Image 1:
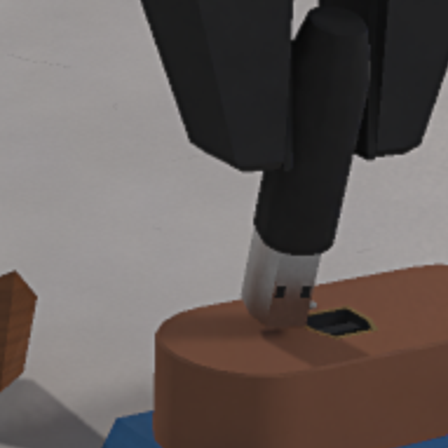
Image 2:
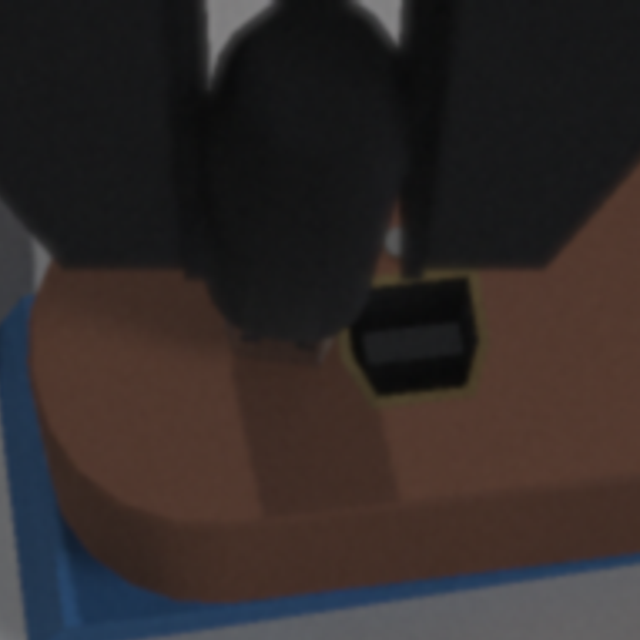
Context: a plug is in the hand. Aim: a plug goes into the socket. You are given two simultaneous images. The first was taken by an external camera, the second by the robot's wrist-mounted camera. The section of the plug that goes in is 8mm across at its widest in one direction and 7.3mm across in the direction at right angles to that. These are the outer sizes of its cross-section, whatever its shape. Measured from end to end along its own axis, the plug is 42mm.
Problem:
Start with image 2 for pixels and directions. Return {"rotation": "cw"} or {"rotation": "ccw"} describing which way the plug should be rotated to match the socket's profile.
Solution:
{"rotation": "ccw"}

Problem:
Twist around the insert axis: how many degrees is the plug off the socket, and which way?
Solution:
15°, clockwise

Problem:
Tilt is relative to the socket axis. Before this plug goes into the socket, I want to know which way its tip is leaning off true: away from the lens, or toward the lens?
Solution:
Away from the lens

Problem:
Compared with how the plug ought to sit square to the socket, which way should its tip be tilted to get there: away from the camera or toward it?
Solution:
Toward it

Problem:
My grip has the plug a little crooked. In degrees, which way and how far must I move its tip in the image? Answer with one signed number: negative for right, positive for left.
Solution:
-3°

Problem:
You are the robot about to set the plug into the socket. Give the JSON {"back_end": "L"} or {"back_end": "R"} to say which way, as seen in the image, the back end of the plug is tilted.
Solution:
{"back_end": "R"}

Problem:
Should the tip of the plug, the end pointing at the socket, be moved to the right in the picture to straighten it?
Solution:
Yes

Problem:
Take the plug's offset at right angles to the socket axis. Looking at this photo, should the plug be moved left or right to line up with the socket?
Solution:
It should be moved right.

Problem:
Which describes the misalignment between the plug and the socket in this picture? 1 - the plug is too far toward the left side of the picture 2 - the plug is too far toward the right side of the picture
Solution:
1

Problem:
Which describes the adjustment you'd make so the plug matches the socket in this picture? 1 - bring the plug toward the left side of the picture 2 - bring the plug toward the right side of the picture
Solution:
2
